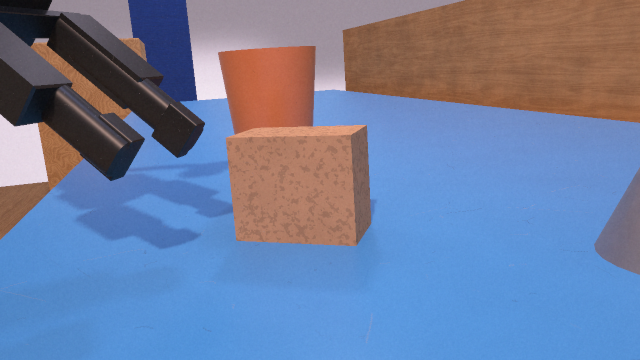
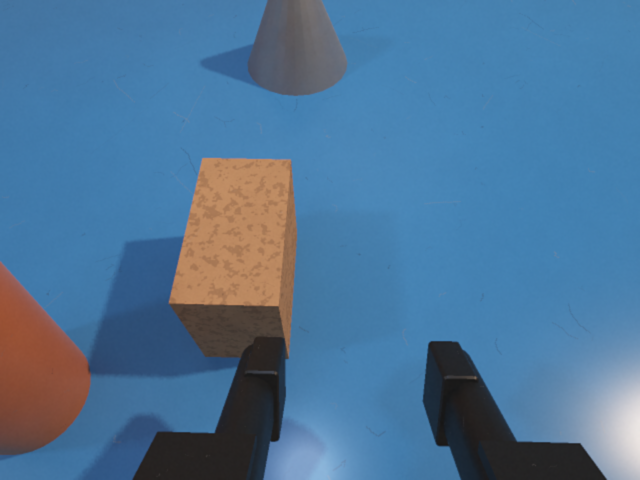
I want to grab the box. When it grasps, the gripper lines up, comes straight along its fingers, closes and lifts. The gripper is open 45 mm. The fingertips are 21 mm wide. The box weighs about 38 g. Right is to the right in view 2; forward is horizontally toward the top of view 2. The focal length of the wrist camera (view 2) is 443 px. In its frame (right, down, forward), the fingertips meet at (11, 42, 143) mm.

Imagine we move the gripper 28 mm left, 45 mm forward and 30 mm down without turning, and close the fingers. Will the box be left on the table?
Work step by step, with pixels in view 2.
Open fingertips: (230, 287) and (333, 289)
Their height above the table: 26 mm
Way in: a finger hits the box at (204, 303).
Answer: Yes

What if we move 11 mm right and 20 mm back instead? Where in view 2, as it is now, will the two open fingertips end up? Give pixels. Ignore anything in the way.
(321, 436) and (472, 441)

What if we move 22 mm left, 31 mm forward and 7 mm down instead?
(232, 290) and (352, 293)

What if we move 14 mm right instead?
(328, 369) and (468, 372)

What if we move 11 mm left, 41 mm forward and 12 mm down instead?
(264, 274) and (378, 276)

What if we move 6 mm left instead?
(267, 369) and (406, 372)

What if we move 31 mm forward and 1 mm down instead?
(289, 285) and (413, 288)
